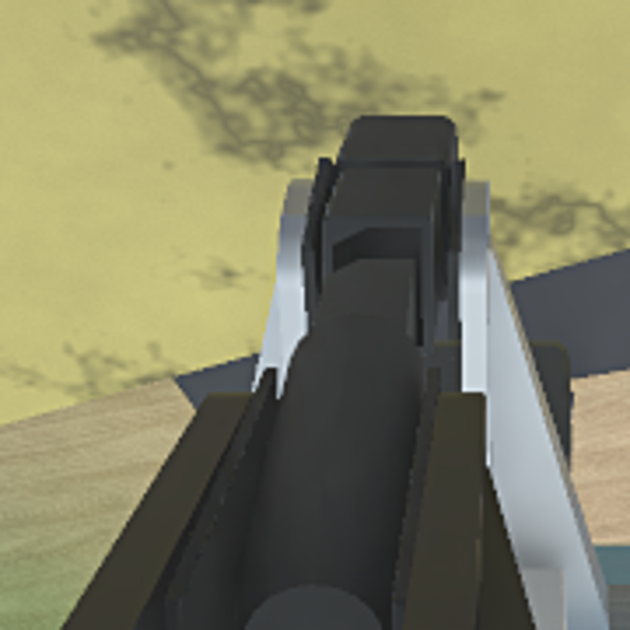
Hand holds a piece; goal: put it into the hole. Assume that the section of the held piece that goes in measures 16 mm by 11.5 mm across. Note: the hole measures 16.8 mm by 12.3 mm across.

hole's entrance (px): (377, 286)
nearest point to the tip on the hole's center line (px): (370, 315)
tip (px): (370, 314)
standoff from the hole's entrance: 7.9 mm

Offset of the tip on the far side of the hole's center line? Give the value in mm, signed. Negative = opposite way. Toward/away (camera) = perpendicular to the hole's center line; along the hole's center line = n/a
0.0
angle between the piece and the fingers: 9°
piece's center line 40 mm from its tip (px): (333, 550)

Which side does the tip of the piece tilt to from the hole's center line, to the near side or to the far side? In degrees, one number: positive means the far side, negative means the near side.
-5

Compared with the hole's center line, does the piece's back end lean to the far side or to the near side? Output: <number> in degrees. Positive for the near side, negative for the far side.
-5
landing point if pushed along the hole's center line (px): (377, 286)

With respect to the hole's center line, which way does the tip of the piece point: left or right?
left

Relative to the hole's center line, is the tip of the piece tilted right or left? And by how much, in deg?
left, 3°
